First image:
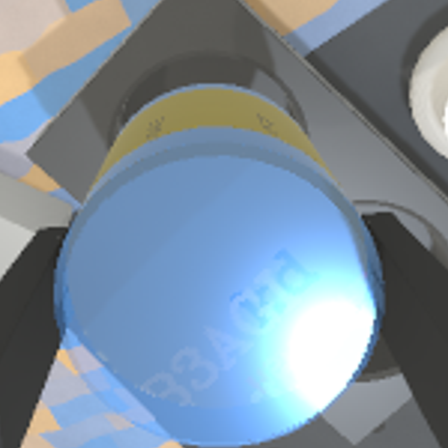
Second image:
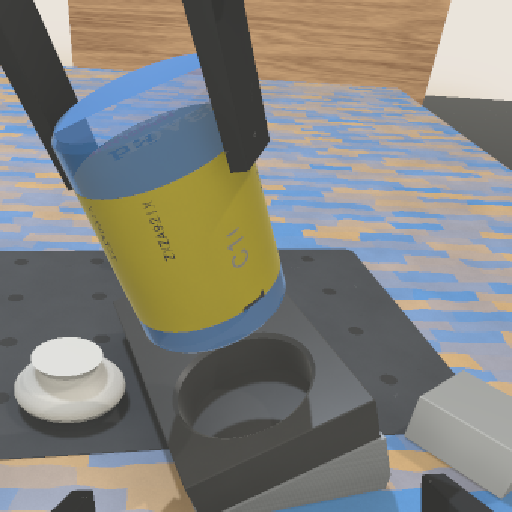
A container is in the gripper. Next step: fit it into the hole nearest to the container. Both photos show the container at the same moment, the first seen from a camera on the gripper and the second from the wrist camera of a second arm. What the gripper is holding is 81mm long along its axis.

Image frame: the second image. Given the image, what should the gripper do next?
It's lined up and straight, so slide it straight in.

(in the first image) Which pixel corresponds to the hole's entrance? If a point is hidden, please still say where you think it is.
(207, 152)

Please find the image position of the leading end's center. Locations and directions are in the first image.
(210, 189)

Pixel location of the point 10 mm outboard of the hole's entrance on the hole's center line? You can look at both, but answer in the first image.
(207, 158)

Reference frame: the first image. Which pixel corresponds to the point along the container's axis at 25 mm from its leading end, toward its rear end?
(211, 215)

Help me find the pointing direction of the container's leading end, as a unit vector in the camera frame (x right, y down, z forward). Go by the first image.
[0.06, -0.25, 0.97]

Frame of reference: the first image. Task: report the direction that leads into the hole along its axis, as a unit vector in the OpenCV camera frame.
[0.06, -0.25, 0.97]

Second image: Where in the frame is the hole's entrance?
(241, 381)

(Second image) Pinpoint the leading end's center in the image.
(213, 305)

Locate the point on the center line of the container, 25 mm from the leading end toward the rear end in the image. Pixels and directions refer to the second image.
(194, 252)

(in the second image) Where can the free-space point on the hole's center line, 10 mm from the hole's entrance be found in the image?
(235, 366)

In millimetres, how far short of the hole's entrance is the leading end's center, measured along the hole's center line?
43 mm

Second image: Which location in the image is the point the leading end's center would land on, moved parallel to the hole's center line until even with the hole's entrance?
(241, 380)

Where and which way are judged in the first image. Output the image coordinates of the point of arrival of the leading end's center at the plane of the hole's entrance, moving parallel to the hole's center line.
(208, 155)
